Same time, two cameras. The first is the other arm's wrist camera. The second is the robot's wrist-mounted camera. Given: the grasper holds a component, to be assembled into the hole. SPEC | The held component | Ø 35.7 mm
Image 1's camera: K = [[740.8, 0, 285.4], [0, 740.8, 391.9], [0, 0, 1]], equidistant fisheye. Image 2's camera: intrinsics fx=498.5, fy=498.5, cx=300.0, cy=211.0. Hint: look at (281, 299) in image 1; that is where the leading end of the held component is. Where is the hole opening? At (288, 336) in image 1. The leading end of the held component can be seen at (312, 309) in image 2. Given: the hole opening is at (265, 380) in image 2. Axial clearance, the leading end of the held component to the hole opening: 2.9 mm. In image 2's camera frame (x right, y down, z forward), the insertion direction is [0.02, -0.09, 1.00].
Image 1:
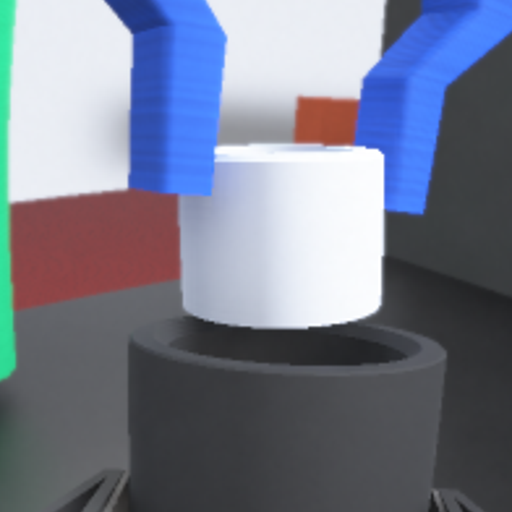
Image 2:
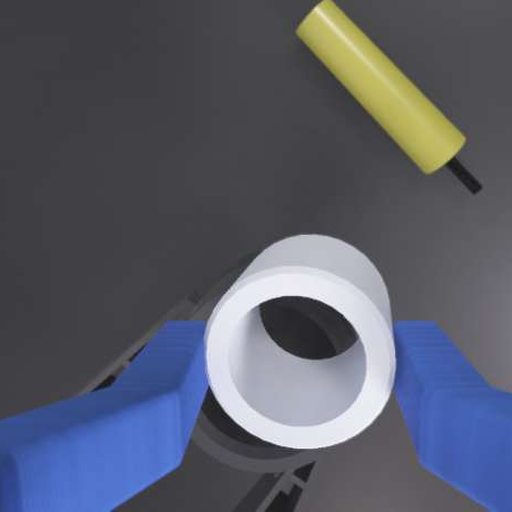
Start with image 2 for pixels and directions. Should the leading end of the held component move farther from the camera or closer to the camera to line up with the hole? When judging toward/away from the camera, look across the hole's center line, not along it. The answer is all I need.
farther
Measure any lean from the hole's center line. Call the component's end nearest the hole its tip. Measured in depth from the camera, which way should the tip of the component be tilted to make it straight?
Away from the camera
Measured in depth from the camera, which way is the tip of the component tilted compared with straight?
Toward the camera
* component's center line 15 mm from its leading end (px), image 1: (281, 217)
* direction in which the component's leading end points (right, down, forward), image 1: [0.00, 0.93, 0.37]
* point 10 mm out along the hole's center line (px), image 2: (261, 399)
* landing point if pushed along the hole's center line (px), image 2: (312, 305)
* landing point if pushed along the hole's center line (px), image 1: (280, 315)
